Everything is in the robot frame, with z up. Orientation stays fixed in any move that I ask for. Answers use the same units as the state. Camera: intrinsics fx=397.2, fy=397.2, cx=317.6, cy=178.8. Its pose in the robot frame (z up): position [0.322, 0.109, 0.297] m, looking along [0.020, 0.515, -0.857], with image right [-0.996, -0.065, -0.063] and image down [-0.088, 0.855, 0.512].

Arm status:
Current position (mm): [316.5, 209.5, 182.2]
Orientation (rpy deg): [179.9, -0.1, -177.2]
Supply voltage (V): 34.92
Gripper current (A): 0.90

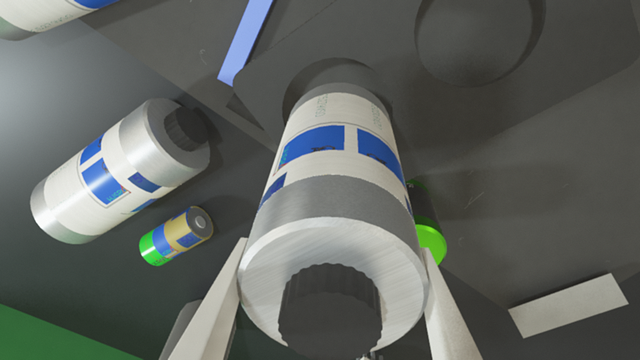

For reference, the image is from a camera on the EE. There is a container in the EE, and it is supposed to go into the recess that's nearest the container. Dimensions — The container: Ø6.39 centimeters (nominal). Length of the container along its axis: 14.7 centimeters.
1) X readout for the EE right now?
316.5 mm

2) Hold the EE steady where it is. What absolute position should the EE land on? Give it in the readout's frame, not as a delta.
[316.5, 209.5, 182.2]
